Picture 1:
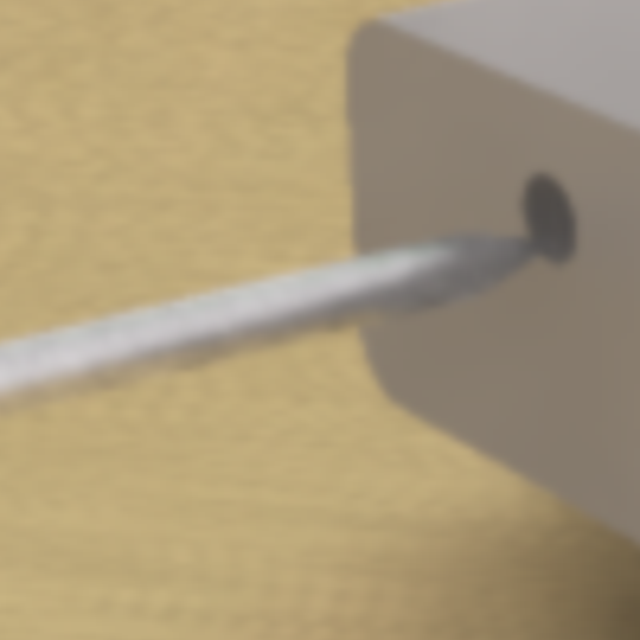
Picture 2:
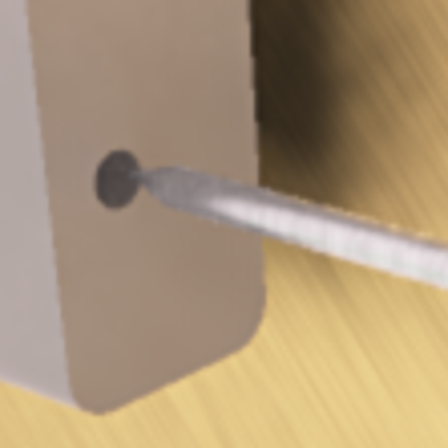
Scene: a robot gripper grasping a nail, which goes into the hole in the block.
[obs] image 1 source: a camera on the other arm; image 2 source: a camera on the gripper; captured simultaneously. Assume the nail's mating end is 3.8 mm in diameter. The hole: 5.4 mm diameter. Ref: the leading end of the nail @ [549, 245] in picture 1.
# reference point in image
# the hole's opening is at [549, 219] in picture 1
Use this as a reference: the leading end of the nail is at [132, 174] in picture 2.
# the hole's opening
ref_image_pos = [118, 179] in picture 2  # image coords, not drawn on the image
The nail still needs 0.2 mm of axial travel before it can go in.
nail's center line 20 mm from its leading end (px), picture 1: [250, 319]
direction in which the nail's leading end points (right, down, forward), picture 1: [0.81, -0.17, 0.57]
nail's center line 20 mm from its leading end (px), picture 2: [293, 220]
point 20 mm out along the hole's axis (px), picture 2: [286, 224]
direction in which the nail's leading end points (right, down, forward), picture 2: [-0.80, -0.24, 0.55]
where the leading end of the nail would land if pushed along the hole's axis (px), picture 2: [130, 174]
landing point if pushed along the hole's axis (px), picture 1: [551, 244]
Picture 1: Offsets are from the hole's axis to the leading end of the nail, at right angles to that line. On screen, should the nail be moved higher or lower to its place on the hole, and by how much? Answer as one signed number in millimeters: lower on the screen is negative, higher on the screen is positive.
+1.4 mm
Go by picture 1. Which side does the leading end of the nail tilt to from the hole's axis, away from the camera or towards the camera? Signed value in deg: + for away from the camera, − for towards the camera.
1
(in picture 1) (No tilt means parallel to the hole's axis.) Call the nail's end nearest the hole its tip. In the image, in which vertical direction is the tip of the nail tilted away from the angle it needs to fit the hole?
Down
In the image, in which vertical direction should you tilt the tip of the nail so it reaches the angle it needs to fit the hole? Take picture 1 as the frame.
Up
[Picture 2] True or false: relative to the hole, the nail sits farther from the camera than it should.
True
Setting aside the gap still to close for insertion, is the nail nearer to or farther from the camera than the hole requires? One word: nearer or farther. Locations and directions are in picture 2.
farther
